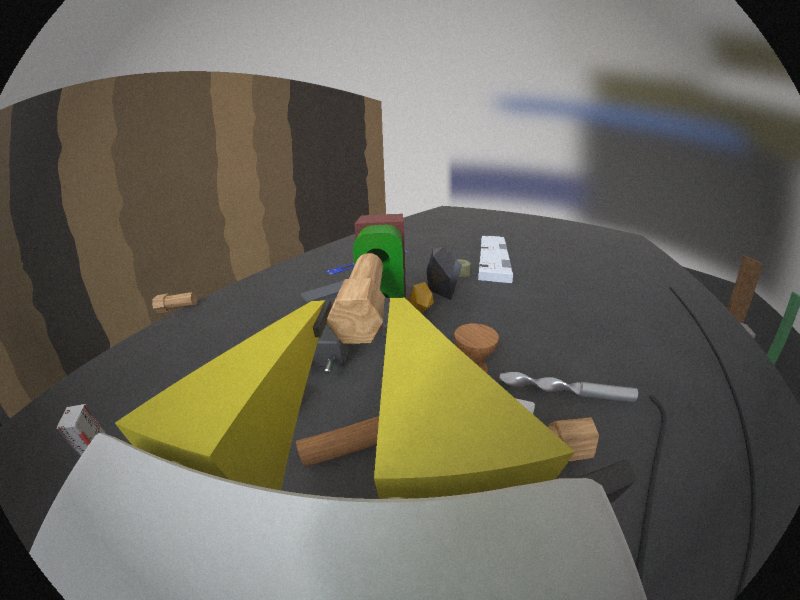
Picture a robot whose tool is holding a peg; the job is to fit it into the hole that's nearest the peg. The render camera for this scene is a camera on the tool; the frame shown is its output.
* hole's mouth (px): (376, 261)
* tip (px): (369, 266)
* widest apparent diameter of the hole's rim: 26 px
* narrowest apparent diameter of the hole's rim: 25 px
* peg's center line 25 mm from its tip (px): (364, 282)
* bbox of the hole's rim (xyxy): [363, 248, 389, 273]
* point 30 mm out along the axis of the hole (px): (372, 278)
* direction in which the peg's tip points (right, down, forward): [-0.01, -0.44, 0.90]
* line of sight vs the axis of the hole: 19 deg
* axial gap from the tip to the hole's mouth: 9.7 mm
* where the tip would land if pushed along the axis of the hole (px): (370, 261)

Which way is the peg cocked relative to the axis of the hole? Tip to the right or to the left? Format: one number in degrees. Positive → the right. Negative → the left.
0

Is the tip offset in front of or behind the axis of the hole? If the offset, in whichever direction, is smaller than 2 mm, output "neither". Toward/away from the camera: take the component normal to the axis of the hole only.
neither

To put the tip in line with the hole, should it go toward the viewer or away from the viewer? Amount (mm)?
1.2 mm toward

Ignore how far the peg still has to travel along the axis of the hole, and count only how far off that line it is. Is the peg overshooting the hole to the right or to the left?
left

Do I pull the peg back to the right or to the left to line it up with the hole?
right
